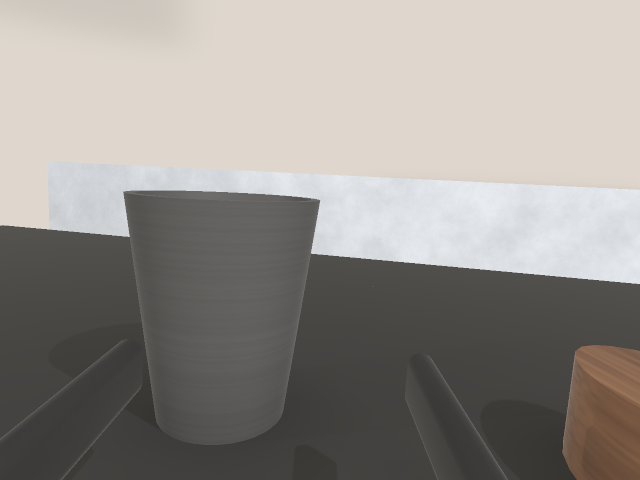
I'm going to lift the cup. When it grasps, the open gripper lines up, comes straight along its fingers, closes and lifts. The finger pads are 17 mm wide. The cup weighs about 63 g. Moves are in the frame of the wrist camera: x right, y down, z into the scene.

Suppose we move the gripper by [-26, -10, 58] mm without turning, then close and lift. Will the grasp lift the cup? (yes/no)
yes

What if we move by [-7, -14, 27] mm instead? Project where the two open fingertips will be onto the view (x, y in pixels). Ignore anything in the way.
[155, 302] and [369, 313]

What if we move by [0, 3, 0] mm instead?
[144, 373] and [404, 385]

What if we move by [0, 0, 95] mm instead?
[219, 311] and [368, 318]
